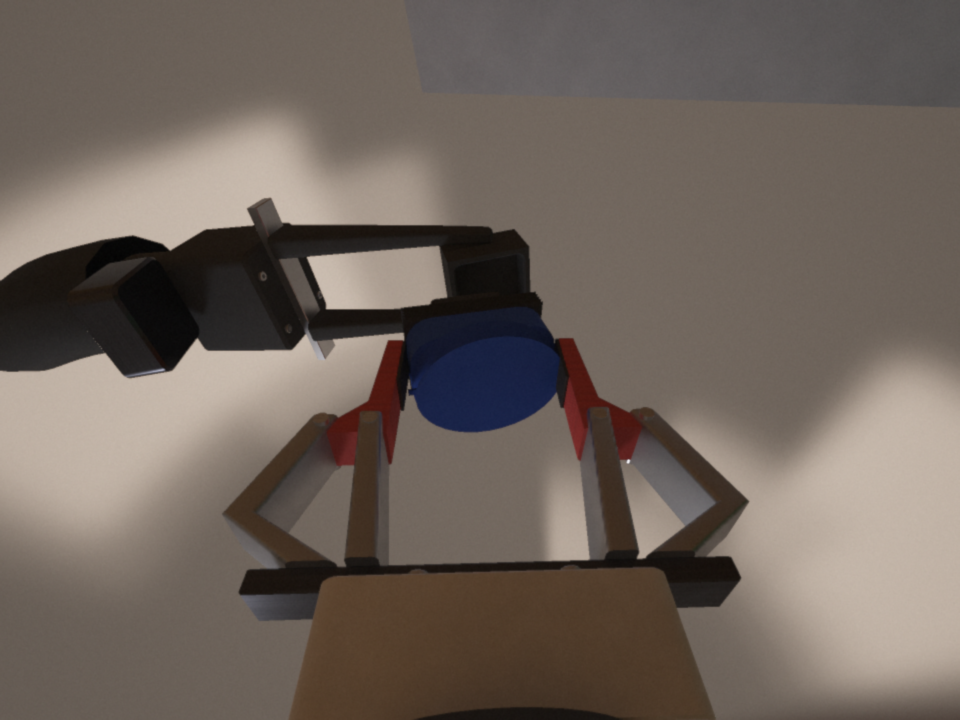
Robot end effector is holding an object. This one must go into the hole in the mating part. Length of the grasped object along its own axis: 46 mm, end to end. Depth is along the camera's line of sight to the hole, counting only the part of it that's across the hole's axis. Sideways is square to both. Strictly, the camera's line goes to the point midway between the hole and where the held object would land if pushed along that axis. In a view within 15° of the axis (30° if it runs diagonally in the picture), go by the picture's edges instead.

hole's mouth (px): [492, 291]
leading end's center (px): [465, 323]
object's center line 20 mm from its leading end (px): [475, 348]
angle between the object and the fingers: 12°
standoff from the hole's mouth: 21.3 mm
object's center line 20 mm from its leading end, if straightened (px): [475, 348]
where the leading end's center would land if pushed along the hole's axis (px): [456, 301]
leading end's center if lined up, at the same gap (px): [504, 313]

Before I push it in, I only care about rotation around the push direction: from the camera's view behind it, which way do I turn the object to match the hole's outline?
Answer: Counterclockwise

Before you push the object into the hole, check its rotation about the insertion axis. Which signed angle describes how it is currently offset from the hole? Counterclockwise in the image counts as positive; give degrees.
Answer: -6°

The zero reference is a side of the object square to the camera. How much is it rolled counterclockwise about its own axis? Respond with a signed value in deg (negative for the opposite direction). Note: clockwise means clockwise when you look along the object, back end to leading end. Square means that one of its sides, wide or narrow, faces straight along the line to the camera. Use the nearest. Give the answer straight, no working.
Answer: -18

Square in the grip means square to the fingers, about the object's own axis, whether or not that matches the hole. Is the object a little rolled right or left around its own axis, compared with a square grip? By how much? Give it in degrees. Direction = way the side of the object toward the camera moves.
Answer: 0°
